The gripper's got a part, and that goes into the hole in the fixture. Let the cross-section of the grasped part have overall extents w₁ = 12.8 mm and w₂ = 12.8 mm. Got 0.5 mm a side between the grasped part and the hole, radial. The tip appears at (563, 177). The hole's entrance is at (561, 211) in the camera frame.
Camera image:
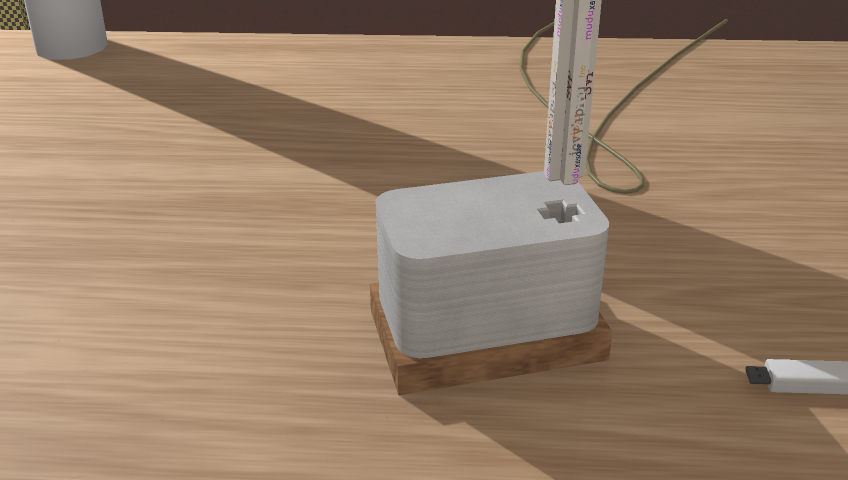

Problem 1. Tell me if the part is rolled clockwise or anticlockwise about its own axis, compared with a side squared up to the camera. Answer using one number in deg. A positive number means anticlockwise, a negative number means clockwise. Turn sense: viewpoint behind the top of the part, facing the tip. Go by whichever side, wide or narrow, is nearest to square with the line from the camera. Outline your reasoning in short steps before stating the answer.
Across its tip, its midline runs from (548, 179) to (579, 175)
Square to the camera, that would run from (547, 176) to (580, 178)
So it's rolled about 23° anticlockwise
Answer: +23
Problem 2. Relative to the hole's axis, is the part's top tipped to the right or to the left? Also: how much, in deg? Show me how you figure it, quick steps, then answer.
Tip at (563, 177)
50 mm back along its center line: (575, 36)
If it were straight, that would be at (575, 36)
The difference has a component of 0.3 px to the right
At about 3.22 px/mm, that's 0.3 / 3.22 = 0.1 mm
Its top leans asin(0.1 / 50) = 0° that way
Answer: 0°
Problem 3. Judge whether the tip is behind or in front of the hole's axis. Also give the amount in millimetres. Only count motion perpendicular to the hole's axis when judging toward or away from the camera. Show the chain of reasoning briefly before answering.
Tip at (563, 177), hole at (561, 211)
Gap along the axis ≈ 13.4 mm
Pushed straight in, it lands at (561, 211)
Its miss has a component of 0.0 px away from the viewer
Scale that way ≈ 1.44 px/mm
Offset = 0.0 / 1.44 = 0.0 mm
Answer: 0.0 mm
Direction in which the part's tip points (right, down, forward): [0.00, 0.85, 0.53]
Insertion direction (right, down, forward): [0.01, 0.85, 0.53]
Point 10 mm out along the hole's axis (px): (563, 186)
